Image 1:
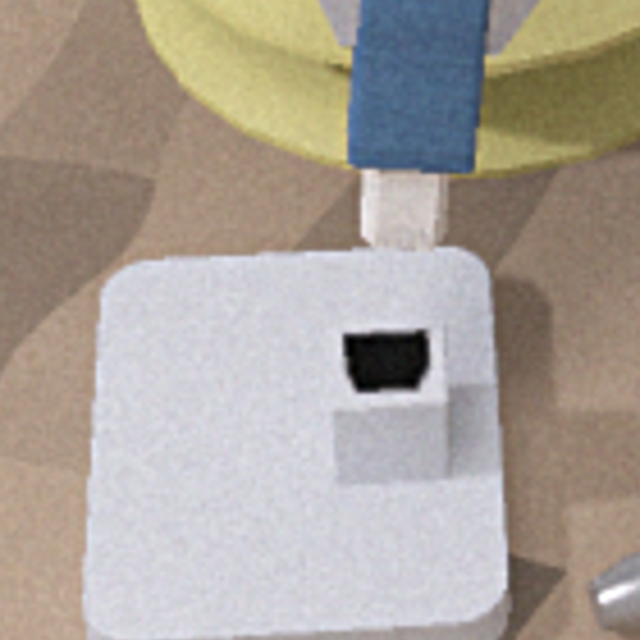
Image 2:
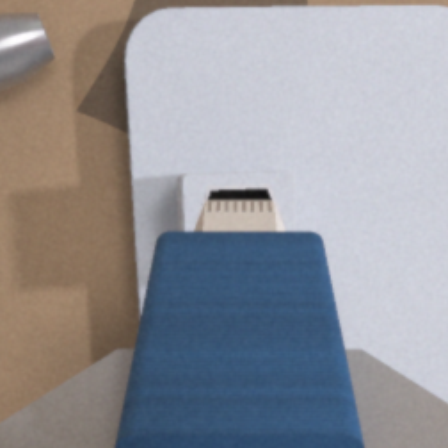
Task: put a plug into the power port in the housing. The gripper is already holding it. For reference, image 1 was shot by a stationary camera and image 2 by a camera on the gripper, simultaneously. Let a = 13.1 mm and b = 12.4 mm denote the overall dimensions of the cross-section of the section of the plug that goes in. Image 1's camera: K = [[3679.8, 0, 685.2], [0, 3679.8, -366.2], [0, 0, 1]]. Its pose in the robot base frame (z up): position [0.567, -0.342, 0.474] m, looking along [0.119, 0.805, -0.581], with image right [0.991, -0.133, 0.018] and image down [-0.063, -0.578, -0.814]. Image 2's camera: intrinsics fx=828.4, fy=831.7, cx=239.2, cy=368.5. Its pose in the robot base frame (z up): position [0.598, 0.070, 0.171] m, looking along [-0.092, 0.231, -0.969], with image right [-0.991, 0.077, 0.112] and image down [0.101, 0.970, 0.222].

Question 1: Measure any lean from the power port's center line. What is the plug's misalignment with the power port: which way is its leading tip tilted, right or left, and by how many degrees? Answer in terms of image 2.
Right, 6 degrees
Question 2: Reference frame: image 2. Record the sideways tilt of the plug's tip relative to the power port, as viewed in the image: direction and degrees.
Right, 6°
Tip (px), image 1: [402, 234]
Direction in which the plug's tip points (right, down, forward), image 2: [0.00, -0.55, 0.84]
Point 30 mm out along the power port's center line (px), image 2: [264, 241]
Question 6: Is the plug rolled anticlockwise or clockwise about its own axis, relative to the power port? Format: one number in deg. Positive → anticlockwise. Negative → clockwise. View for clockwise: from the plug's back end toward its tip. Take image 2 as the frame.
-1
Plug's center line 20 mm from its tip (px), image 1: [412, 117]
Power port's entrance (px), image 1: [386, 361]
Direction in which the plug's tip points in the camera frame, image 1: [-0.10, 0.96, 0.25]
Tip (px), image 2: [239, 243]
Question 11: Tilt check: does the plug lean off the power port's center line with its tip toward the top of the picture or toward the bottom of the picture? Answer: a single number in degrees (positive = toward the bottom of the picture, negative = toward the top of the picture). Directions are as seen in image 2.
-20
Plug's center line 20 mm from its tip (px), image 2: [239, 315]
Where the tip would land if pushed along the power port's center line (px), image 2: [221, 230]
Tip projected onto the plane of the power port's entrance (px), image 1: [407, 359]
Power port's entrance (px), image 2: [240, 228]
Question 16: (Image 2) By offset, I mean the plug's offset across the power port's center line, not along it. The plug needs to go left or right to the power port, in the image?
Right
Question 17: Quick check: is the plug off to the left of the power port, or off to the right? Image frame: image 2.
It's off to the left.
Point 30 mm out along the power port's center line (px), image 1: [381, 229]
